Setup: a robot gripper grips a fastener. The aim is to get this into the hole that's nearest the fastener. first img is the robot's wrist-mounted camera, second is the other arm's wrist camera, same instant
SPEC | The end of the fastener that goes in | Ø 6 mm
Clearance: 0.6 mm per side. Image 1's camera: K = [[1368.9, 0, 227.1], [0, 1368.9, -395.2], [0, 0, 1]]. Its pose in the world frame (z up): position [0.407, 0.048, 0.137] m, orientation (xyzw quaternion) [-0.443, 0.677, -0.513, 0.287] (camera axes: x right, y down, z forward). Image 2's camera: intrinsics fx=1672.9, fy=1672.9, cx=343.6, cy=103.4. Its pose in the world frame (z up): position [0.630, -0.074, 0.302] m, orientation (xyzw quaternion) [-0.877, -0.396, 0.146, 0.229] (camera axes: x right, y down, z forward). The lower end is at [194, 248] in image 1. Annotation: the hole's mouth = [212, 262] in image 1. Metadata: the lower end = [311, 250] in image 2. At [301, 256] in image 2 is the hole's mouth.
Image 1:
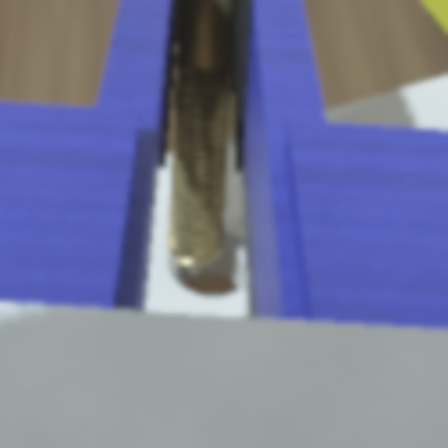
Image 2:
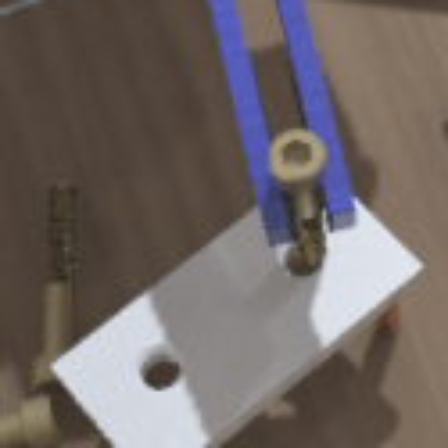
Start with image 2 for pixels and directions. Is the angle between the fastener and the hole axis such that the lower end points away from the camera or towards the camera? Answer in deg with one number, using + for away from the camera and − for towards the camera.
6.0

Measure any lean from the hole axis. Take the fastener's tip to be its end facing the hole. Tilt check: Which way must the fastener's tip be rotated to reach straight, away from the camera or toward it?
The tip must be rotated 6.0° toward the camera.

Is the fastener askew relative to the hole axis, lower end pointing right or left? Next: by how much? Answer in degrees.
1.0 degrees left
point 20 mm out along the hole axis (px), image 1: [224, 103]
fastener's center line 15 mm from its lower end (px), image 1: [201, 119]
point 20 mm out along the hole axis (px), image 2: [290, 205]
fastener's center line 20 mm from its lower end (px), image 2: [305, 209]
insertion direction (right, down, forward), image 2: [0.07, 0.52, 0.85]
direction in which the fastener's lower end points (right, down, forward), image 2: [0.04, 0.43, 0.90]
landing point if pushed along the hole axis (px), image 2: [312, 254]
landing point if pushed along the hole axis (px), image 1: [193, 260]

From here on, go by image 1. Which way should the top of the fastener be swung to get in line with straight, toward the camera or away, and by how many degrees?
Toward the camera, 6.0°

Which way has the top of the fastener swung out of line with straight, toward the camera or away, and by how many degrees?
Away from the camera, 6.0°
